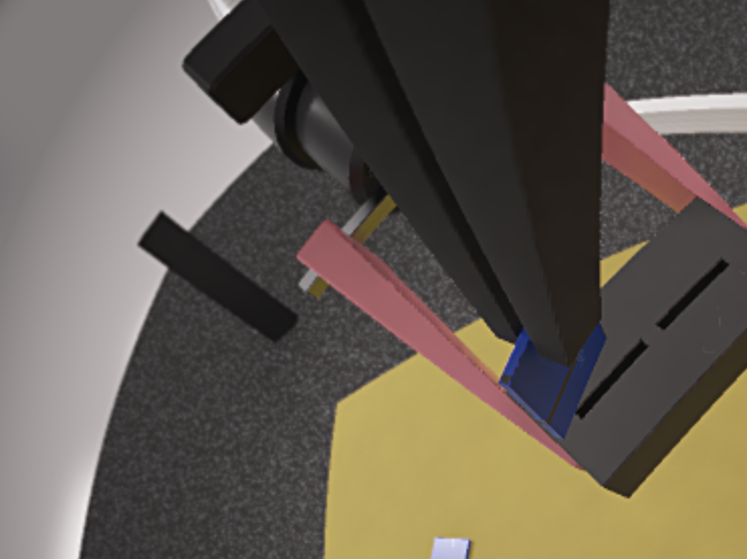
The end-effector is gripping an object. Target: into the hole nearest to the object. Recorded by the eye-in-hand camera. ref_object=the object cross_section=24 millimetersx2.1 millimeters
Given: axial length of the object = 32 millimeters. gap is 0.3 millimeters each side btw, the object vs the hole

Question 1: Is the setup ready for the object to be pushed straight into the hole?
No. Swing the object's rear end 4° to the left and 4° toward the bottom of the picture, pivoting on its leading end. Roll it 23° clockwise, as seen from its rear end. Move the object 9 mm toward the top of the picture. Then slide it straight in.
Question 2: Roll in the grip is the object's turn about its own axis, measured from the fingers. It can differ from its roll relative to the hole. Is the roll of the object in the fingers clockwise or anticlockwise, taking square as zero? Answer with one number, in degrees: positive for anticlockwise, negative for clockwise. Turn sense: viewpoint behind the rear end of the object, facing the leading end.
6
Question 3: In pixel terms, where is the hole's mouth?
x=611, y=378
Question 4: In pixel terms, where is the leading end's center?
x=581, y=386
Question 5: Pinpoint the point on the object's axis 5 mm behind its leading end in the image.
x=575, y=377
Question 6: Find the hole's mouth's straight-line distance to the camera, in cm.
14.9 cm
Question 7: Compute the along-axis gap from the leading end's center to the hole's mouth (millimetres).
22 mm
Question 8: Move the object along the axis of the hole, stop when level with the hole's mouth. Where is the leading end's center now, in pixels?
x=609, y=412
